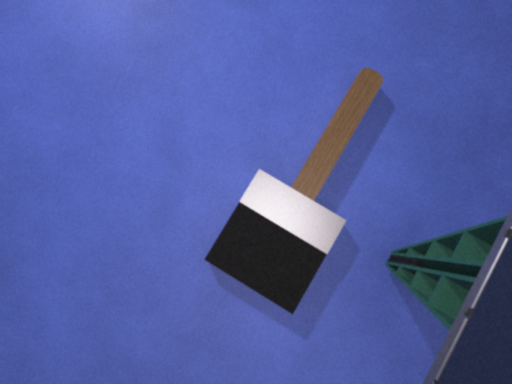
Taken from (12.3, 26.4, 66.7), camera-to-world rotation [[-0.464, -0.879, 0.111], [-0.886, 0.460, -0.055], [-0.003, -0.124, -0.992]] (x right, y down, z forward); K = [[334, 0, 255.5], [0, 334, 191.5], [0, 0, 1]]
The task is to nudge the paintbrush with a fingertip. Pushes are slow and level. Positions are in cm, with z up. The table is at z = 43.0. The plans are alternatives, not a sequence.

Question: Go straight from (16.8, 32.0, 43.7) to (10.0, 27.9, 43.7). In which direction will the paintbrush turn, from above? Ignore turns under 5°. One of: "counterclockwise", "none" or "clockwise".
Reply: counterclockwise

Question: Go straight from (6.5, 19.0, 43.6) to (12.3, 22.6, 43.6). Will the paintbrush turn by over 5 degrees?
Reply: No.

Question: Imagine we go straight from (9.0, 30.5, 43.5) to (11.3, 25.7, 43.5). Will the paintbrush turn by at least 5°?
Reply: No
